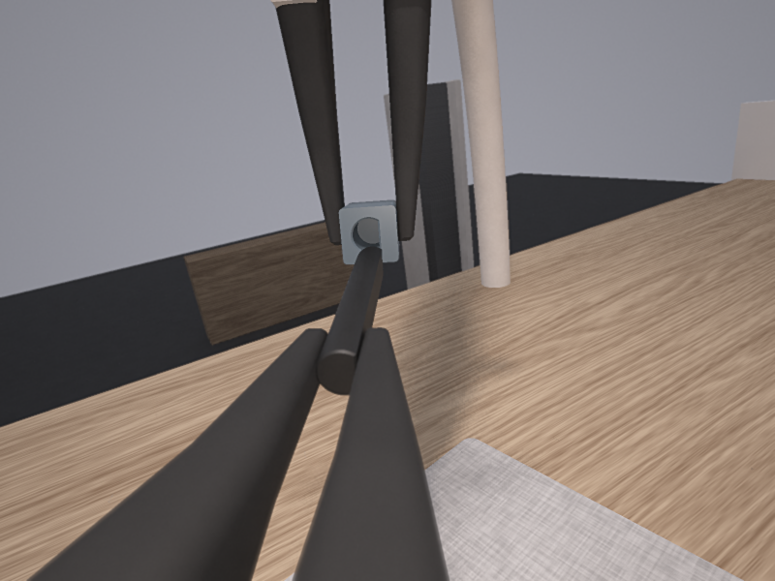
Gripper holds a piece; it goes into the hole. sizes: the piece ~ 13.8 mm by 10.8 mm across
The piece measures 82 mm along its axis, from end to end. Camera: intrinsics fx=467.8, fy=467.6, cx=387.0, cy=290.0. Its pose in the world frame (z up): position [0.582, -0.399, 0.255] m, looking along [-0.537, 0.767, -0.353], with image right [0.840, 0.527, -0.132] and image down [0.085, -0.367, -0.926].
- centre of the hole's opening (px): (369, 235)
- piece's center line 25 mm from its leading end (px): (366, 285)
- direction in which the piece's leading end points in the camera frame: [0.07, -0.40, 0.91]
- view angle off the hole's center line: 9°
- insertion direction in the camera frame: [0.03, -0.26, 0.97]

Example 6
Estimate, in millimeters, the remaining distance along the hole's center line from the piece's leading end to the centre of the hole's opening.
Can't tell exactly from nearly end-on: roughly 2 to 23 mm. A look from the side would settle it.
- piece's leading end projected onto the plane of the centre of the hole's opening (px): (373, 259)

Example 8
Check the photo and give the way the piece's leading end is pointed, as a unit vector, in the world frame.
[-0.47, 0.88, 0.04]

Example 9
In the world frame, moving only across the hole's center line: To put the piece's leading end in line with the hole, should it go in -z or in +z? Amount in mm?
+z, 10.2 mm

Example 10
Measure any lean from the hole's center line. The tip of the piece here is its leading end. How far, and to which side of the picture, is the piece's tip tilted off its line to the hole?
2° to the right

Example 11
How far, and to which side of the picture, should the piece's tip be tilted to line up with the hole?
2° to the left

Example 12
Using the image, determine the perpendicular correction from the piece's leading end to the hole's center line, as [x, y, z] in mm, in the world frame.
[-1.1, 0.6, 10.2]

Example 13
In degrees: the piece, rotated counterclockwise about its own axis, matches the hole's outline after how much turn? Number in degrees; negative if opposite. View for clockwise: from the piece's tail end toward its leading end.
+2

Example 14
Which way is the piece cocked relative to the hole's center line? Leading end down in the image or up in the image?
up

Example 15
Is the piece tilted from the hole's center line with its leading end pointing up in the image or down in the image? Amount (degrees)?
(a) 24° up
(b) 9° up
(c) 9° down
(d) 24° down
b

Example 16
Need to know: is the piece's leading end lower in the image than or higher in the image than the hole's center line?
lower

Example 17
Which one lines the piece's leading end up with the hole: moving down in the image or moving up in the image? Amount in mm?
up, 10.1 mm
